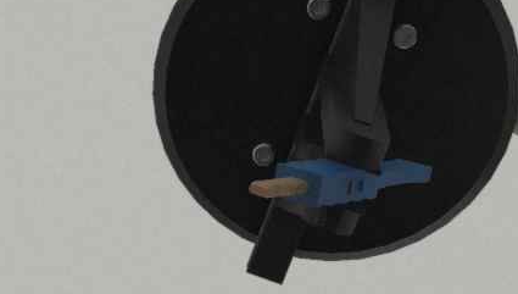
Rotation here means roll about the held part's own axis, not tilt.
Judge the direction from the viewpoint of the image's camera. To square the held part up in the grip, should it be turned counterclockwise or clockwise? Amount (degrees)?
Clockwise, 13°
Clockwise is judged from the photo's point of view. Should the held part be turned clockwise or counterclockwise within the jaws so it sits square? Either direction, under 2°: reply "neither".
Clockwise
